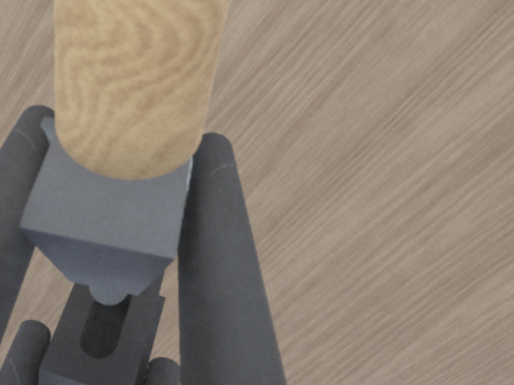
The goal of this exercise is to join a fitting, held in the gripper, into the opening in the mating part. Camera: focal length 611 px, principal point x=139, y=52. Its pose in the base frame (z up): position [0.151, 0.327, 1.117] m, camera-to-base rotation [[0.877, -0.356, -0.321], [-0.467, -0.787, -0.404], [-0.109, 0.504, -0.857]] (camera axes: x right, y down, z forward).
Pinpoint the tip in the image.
x=115, y=260

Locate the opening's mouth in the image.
x=108, y=313

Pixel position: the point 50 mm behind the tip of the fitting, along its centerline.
x=140, y=16

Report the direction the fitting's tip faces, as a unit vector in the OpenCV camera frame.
[-0.08, 0.78, 0.62]

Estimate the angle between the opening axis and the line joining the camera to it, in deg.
31 degrees

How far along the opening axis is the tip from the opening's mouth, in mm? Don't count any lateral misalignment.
16.8 mm

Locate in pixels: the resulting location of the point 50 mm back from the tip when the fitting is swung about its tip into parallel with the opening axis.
x=158, y=9

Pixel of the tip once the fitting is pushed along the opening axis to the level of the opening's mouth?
x=106, y=315

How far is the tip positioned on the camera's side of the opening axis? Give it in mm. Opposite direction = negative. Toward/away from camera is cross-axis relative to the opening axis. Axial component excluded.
0.4

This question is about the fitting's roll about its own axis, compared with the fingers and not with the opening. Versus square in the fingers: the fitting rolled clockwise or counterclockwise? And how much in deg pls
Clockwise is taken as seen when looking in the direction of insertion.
Clockwise, 5 degrees

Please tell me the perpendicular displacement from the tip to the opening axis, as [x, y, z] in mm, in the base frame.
[0.2, -0.1, -0.4]

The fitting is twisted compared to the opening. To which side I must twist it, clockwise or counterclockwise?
Clockwise

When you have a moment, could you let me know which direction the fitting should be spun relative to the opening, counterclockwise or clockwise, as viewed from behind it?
Clockwise

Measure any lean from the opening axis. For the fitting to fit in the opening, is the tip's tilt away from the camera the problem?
Yes

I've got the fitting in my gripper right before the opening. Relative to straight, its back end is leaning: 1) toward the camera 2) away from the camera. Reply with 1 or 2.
1

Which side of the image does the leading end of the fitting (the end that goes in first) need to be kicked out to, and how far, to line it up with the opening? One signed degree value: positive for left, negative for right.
2°

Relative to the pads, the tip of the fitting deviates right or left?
Right
